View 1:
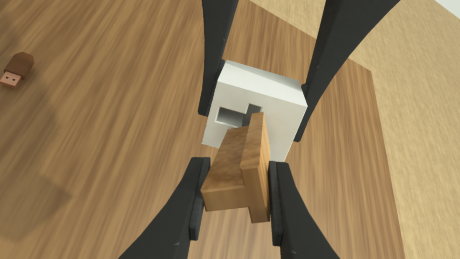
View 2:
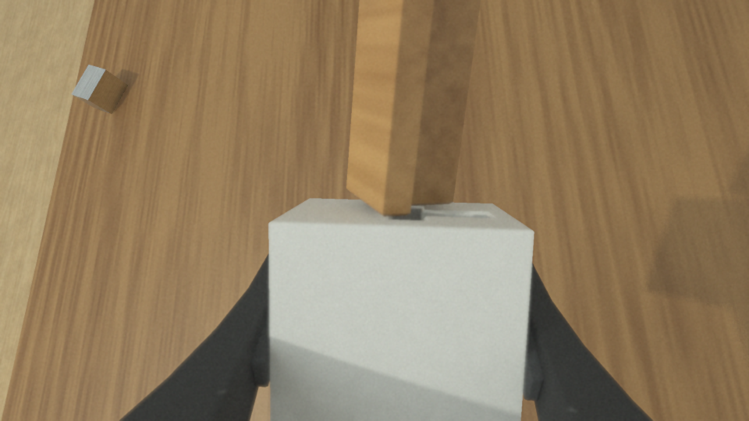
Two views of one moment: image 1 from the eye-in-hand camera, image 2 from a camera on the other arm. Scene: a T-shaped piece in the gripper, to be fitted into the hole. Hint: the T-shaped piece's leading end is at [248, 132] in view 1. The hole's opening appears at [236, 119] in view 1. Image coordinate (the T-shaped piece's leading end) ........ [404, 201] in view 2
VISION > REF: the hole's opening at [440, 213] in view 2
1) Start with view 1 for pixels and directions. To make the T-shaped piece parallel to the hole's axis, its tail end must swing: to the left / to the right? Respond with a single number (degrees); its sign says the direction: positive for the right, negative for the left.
2.7
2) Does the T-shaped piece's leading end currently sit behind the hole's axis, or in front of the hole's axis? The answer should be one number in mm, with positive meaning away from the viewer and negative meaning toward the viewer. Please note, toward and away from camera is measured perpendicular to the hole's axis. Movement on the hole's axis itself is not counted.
5
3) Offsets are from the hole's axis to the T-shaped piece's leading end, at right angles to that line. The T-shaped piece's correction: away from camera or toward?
Toward the camera.
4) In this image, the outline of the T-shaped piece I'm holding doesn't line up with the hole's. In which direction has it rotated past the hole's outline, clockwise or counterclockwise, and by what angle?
Counterclockwise, 27.5°.
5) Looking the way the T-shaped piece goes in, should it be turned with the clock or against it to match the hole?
With it
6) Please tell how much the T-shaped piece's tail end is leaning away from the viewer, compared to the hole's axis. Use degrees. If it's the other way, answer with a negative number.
-9.0
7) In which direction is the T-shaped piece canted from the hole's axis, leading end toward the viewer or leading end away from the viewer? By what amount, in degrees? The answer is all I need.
9.0° away
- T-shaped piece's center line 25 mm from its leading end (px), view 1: [243, 151]
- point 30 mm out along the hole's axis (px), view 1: [230, 151]
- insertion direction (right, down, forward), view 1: [0.10, -0.45, 0.89]
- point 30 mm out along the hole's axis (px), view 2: [447, 55]
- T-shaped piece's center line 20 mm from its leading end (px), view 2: [415, 102]
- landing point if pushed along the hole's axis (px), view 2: [404, 209]
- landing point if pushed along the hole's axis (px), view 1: [248, 131]
